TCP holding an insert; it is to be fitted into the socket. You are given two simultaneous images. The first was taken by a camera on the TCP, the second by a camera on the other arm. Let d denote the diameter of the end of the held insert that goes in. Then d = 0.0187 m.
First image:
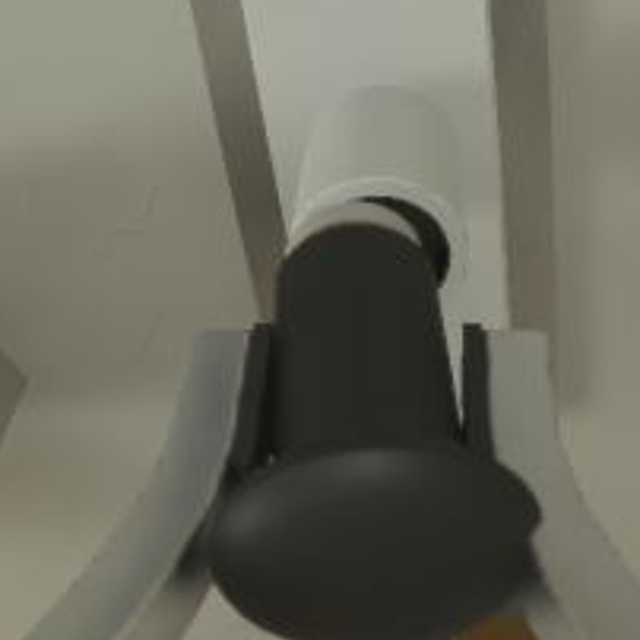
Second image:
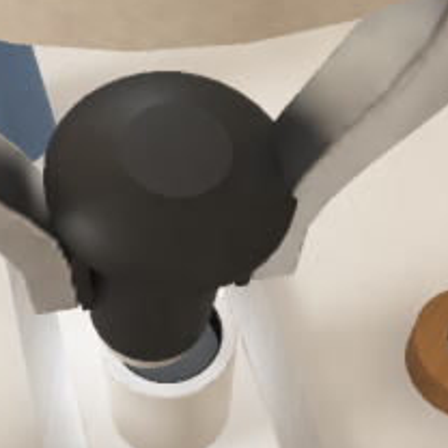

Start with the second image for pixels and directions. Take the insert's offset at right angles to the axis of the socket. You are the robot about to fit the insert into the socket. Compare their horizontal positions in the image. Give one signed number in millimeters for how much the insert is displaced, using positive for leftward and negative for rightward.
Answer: +4 mm
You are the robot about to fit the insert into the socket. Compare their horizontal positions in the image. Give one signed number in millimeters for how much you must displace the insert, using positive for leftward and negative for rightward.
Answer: -4 mm
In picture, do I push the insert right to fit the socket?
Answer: Yes
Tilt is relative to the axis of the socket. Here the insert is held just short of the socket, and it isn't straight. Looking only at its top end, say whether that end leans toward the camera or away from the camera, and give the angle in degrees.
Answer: Toward the camera, 4.5°
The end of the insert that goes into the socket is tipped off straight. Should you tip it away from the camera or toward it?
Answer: toward
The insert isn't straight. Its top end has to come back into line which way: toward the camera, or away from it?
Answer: away
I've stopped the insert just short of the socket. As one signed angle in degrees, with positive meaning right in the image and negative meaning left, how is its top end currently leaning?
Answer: 5.6°
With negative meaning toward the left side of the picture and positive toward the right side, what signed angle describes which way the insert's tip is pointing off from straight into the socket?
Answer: -5.6°
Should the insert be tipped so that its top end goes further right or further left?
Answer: left
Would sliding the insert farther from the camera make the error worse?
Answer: Yes
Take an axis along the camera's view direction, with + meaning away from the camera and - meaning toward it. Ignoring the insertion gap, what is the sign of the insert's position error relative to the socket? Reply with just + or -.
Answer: +
